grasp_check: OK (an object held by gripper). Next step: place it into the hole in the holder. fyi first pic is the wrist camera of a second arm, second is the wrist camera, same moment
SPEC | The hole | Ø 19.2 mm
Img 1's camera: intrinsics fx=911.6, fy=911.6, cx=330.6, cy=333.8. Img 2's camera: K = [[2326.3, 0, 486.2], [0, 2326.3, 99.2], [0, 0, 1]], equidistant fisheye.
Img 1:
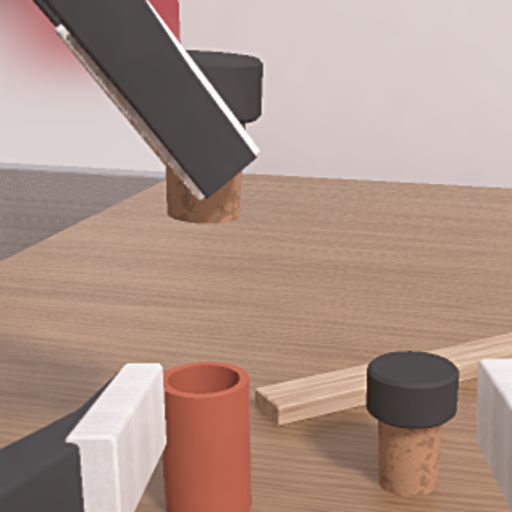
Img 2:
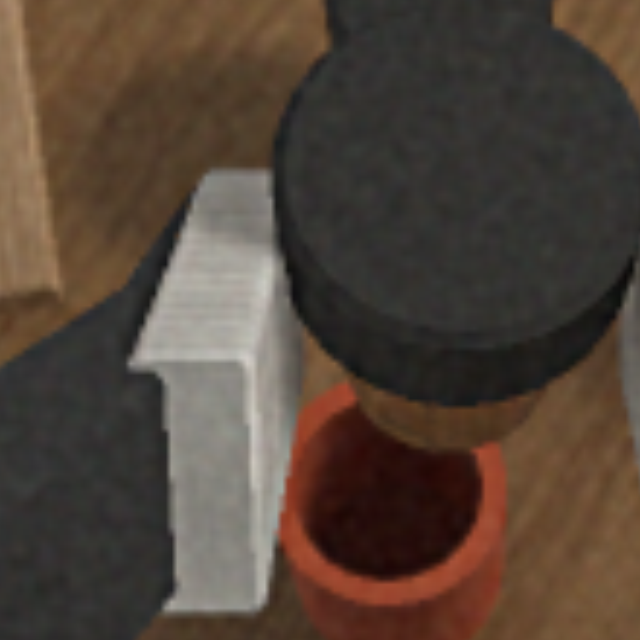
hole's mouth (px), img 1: (203, 378)
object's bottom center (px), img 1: (203, 214)
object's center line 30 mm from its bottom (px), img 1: (205, 87)
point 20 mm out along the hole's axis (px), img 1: (201, 307)
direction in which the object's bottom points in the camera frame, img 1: [-0.07, 0.93, 0.37]
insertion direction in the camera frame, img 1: [-0.01, 0.94, 0.35]
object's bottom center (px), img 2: (448, 351)
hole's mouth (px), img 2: (387, 488)
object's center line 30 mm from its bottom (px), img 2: (459, 205)
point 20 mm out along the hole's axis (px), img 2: (380, 436)
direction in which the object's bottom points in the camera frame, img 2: [-0.04, 0.44, 0.90]
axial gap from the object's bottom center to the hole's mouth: 46.1 mm
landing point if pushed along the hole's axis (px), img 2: (452, 487)
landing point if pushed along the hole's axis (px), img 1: (209, 388)

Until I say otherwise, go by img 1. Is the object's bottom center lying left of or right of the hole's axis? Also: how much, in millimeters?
right, 1.3 mm

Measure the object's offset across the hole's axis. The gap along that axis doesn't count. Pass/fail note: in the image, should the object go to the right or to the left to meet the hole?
To the left

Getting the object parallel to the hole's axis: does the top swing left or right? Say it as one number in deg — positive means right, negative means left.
-3

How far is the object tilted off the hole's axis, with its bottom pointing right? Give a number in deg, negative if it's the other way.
-3

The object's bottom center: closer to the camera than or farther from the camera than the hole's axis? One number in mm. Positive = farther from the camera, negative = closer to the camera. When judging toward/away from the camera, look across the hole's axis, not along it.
-6.5

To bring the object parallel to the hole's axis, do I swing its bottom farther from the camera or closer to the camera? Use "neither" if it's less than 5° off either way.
neither
